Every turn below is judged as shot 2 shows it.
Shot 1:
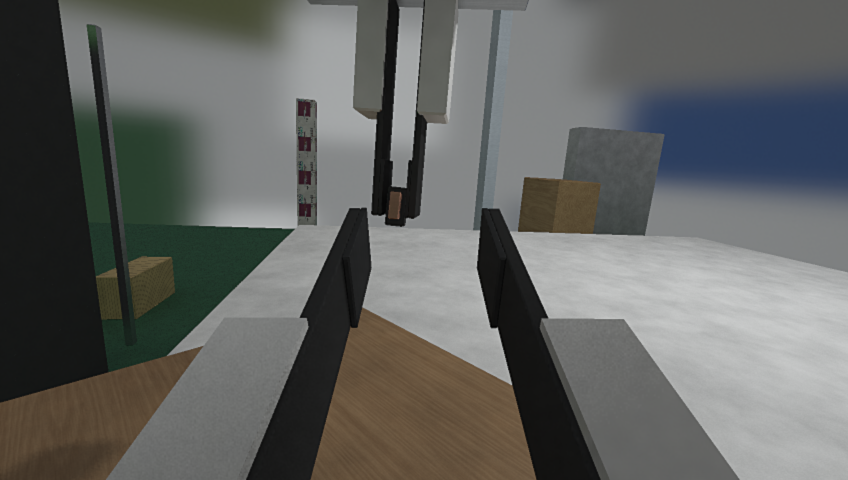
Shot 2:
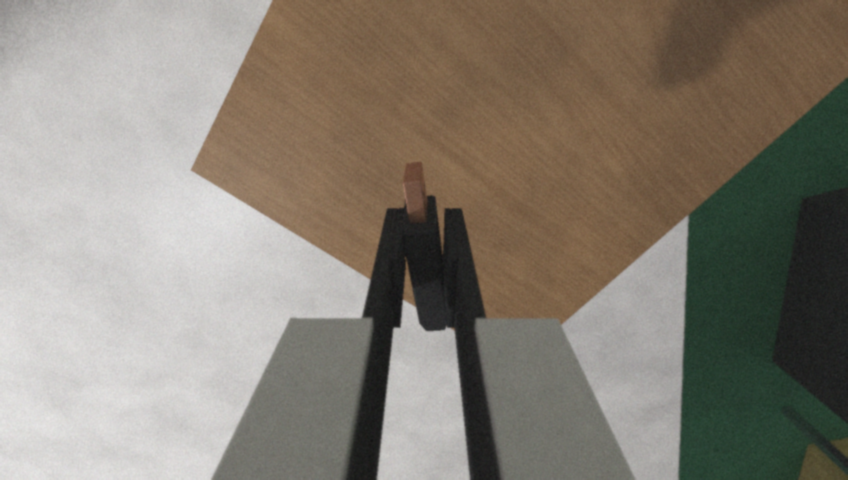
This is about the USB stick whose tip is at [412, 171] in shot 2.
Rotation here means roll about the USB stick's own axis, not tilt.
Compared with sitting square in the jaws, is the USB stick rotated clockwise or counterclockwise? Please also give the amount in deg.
Clockwise, 1 degree
